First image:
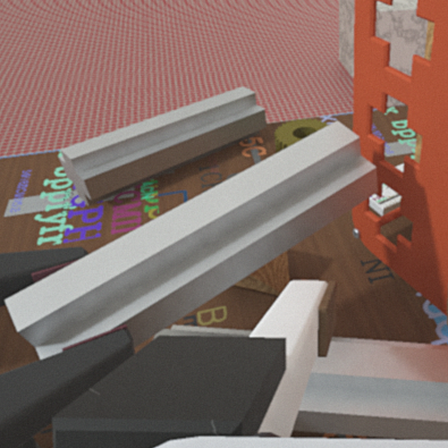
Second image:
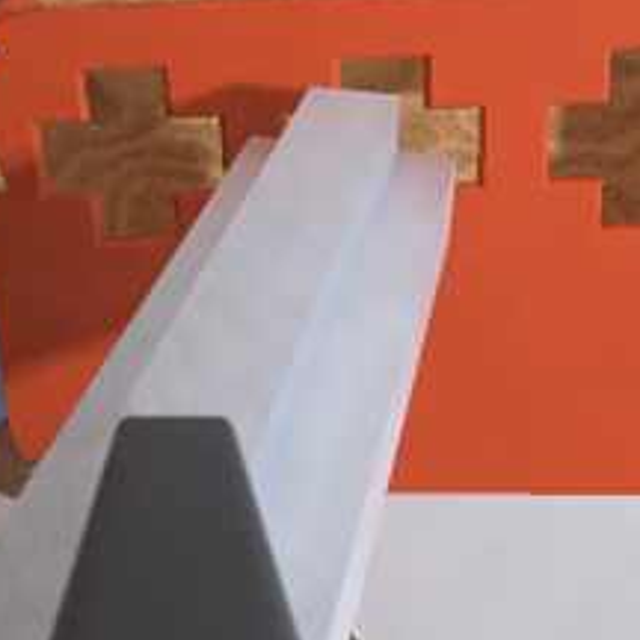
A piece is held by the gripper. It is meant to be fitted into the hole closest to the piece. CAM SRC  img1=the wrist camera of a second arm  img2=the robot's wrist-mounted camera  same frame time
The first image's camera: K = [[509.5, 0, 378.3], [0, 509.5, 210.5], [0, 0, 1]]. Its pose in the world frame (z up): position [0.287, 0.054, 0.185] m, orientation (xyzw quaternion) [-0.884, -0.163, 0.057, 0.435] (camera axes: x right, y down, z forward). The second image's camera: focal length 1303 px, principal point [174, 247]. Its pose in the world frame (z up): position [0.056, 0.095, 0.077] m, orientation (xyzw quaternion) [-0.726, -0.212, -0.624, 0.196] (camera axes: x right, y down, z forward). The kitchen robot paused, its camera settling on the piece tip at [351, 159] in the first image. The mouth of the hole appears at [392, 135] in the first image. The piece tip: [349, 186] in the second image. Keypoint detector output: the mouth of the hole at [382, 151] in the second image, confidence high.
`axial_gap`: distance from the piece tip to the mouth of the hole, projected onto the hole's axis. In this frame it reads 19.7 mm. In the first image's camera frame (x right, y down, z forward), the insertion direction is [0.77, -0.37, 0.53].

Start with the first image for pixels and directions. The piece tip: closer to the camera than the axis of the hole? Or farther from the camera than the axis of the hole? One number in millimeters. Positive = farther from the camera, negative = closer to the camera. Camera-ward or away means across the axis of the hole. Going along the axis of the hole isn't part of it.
5.1
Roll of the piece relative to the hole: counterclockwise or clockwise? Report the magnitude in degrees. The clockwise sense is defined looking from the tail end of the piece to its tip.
Clockwise, 5°
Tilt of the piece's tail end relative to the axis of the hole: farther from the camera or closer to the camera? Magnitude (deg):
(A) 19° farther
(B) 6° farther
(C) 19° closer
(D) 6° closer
B
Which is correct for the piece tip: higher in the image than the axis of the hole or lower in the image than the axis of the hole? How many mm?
Lower, 2.9 mm
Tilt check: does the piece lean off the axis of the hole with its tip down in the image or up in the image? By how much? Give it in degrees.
Up, 8°
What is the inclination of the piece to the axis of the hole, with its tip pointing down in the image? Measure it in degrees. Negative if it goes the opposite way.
-8
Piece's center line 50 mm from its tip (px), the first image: [244, 222]
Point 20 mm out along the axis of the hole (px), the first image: [354, 150]
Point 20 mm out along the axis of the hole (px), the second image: [385, 199]
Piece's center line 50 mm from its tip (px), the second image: [279, 349]
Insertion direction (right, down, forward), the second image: [0.12, -0.44, 0.89]
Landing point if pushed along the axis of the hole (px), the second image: [349, 140]
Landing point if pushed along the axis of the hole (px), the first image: [388, 145]
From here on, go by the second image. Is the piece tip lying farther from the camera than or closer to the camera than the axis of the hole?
Closer
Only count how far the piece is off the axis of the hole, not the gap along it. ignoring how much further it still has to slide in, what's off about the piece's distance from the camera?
it's too close
